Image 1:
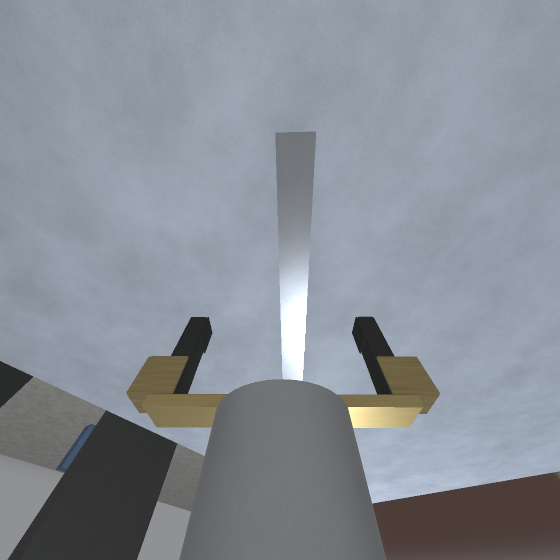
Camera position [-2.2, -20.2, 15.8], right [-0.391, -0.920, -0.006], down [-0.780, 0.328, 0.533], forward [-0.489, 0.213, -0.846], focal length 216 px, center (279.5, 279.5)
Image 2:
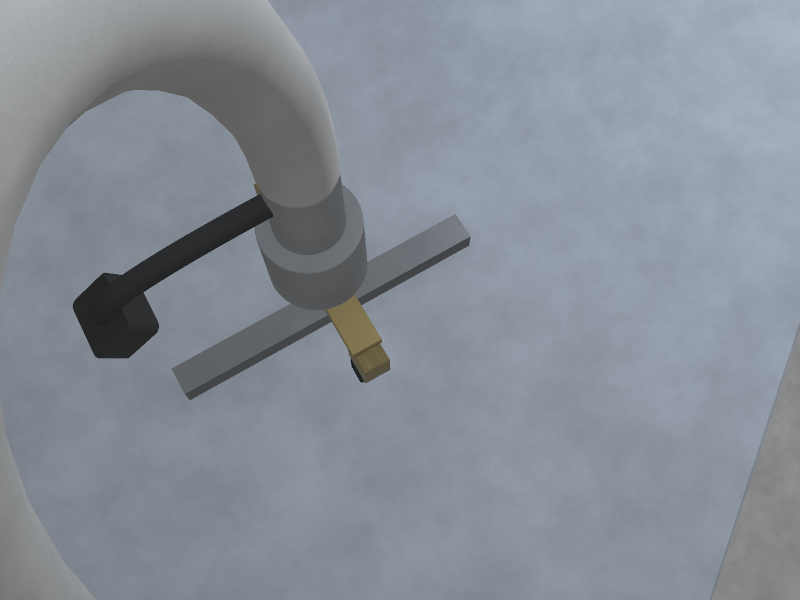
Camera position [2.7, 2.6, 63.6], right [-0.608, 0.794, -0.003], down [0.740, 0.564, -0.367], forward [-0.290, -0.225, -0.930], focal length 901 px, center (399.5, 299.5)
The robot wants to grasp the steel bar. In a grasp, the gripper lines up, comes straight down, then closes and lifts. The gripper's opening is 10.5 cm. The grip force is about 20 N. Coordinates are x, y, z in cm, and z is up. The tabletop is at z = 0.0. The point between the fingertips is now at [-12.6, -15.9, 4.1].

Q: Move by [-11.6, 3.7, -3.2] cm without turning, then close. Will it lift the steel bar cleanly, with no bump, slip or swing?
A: No.

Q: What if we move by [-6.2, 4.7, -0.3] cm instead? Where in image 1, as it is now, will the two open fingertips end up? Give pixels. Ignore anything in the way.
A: [205, 381] and [317, 381]

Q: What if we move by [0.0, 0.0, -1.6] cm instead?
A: [216, 310] and [348, 310]
